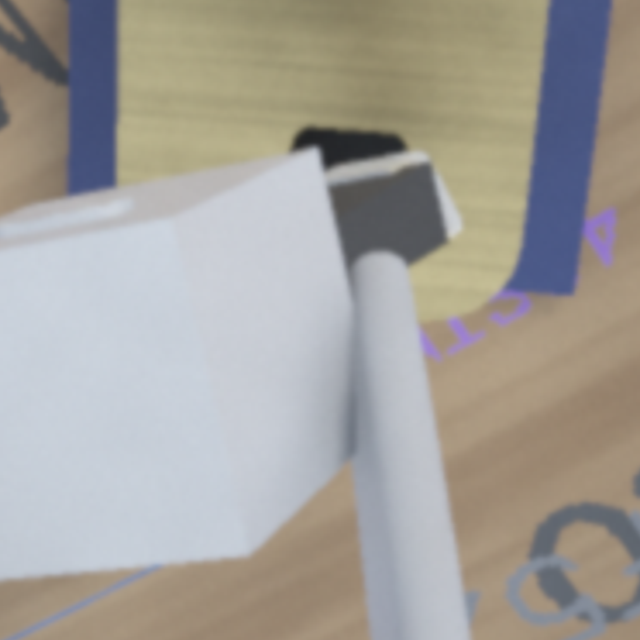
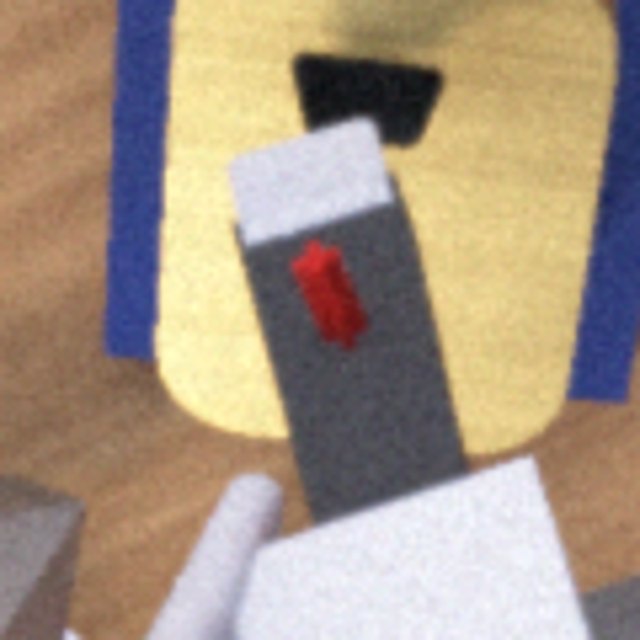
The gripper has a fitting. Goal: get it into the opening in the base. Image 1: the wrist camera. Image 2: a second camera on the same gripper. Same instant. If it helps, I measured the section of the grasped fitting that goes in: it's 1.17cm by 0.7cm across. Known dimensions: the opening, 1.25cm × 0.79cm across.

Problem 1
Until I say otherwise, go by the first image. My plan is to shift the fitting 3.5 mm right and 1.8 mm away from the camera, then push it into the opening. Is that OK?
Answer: Not yet. That move goes the wrong way. Swing the fitting's back end 16° right and 14° away from the camera, pivoting on its tip. Roll it 20° clockwise, as seen from its back end. Move the fitting 3.5 mm left and 1.8 mm away from the camera. Then guide it straight in.
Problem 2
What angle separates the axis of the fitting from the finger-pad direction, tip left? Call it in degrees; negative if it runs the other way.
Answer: -24
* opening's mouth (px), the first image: [348, 171]
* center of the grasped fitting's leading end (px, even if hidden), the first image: [388, 200]
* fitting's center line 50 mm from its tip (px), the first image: [139, 353]
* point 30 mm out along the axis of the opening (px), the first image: [330, 350]
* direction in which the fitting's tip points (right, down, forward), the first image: [0.48, -0.21, 0.85]
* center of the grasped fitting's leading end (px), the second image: [309, 166]
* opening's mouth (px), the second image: [365, 101]
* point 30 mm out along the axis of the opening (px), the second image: [329, 295]
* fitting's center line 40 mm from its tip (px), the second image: [412, 575]
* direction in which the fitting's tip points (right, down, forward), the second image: [-0.34, -0.68, 0.65]
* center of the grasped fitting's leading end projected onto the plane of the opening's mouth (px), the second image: [320, 116]
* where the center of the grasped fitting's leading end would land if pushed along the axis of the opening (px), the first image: [390, 155]
